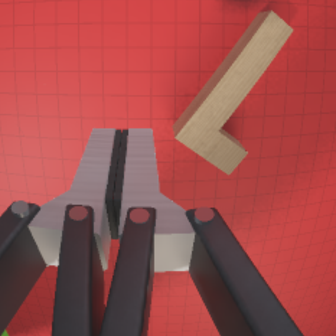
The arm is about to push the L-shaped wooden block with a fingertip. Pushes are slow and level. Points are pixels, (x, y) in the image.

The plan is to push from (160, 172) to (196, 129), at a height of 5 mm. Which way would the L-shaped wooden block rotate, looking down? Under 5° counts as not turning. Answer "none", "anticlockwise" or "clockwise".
none
